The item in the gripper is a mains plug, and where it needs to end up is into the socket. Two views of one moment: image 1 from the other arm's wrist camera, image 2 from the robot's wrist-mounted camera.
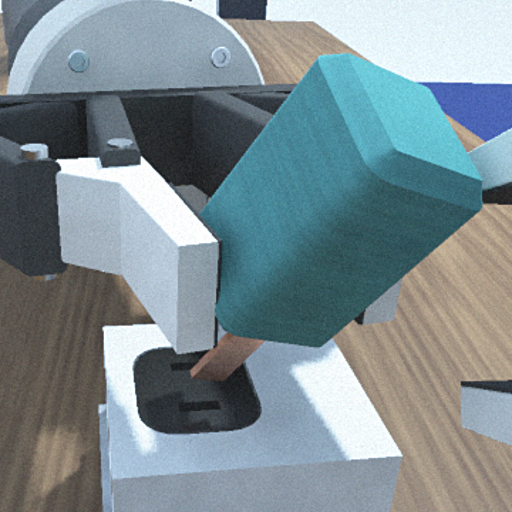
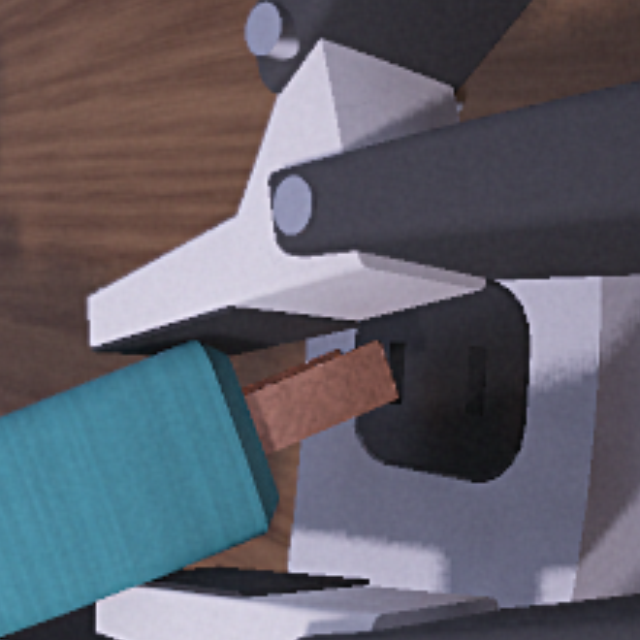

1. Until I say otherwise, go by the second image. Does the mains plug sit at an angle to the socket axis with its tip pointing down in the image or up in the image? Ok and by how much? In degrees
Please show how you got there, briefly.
Tip at [367, 371]
30 mm back along its center line: [128, 470]
If it were straight, that would be at [154, 354]
The difference has a component of 124.5 px down in the image
At about 9.98 px/mm, that's 124.5 / 9.98 = 12.5 mm
Its back end leans asin(12.5 / 30) = 25° that way, so its tip points up in the image
=> up, 25°

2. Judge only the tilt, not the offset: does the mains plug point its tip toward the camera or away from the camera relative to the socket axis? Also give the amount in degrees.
toward, 24°

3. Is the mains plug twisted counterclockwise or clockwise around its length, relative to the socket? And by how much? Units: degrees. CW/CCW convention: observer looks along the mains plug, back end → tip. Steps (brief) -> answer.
Across its tip, its midline runs from [357, 344] to [376, 398]
Matched to the socket, that would run from [359, 344] to [375, 397]
So it's rolled about 10° counterclockwise
=> counterclockwise, 10°

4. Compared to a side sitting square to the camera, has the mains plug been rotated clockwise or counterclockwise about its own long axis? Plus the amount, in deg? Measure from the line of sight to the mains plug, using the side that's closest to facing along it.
clockwise, 5°

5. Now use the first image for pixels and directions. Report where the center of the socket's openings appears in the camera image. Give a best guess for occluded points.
[194, 385]

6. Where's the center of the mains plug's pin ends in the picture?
[198, 345]

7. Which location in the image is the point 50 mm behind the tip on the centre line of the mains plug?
[388, 143]

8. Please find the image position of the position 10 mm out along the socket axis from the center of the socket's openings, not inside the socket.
[196, 339]

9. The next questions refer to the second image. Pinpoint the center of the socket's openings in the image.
[434, 376]

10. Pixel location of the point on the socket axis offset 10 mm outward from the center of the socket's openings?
[381, 371]

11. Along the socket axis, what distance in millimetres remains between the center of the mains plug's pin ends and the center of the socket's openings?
10.0 mm

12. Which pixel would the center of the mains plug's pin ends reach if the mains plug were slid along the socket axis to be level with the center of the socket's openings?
[421, 375]

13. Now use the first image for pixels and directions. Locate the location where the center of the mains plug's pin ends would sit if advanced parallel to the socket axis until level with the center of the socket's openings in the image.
[196, 392]

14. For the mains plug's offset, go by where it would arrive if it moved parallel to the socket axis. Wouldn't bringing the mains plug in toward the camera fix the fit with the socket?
No

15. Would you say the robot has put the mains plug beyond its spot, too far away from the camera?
No
